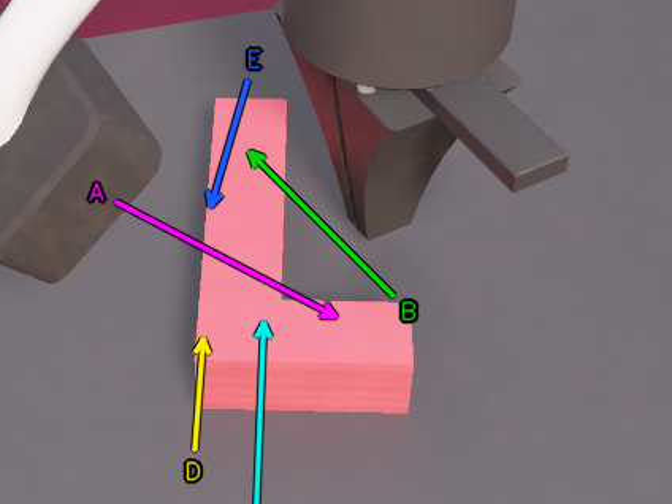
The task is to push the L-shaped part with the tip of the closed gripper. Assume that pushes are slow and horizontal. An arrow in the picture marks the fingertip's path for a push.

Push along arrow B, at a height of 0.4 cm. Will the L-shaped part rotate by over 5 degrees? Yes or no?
Yes
